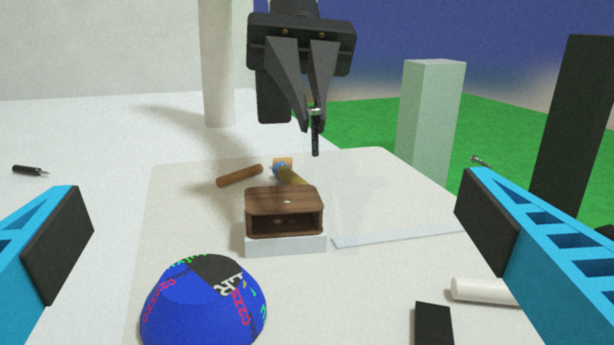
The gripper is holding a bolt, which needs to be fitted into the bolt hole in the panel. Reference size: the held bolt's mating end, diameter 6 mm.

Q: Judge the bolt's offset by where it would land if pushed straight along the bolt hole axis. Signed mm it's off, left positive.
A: -22.5 mm
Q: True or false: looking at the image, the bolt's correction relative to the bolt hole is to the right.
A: False
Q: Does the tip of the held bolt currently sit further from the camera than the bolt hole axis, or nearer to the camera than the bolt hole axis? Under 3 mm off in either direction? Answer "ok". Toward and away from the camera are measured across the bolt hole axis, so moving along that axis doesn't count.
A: nearer
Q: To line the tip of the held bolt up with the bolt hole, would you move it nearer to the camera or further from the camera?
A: further
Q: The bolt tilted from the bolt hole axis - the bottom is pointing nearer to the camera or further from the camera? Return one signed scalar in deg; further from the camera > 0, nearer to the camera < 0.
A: 1.1
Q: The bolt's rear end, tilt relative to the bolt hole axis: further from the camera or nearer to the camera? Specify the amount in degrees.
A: 1.1° nearer
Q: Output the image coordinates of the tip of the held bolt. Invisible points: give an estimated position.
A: [315, 155]
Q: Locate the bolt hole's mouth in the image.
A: [287, 200]
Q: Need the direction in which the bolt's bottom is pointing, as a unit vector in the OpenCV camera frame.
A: [0.04, 0.92, 0.40]
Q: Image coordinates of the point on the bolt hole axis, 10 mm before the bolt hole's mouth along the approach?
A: [287, 190]
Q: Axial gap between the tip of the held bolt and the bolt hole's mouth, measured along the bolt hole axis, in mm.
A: 53.6 mm
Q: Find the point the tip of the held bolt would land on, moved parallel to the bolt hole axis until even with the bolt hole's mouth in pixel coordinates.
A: [313, 217]
